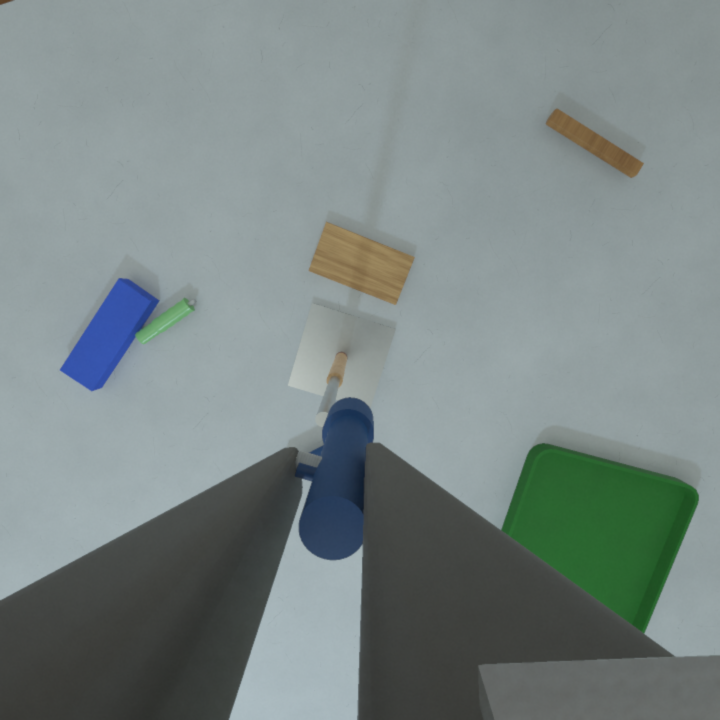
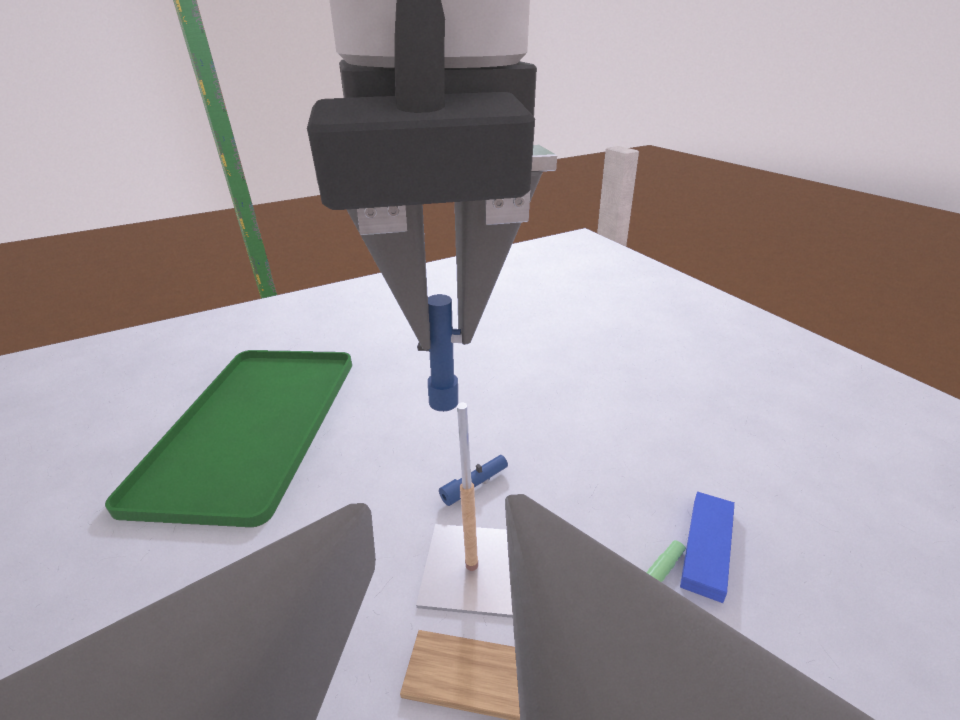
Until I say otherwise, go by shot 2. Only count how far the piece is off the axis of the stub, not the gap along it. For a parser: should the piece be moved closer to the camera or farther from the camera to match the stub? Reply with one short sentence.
It should be moved farther from the camera.

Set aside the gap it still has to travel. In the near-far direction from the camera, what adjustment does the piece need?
Move it farther from the camera.

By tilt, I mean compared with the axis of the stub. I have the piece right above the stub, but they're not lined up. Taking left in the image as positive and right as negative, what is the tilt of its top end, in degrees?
-2°

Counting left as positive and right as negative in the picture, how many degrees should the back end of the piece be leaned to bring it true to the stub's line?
2°

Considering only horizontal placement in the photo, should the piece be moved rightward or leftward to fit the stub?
It should be moved rightward.
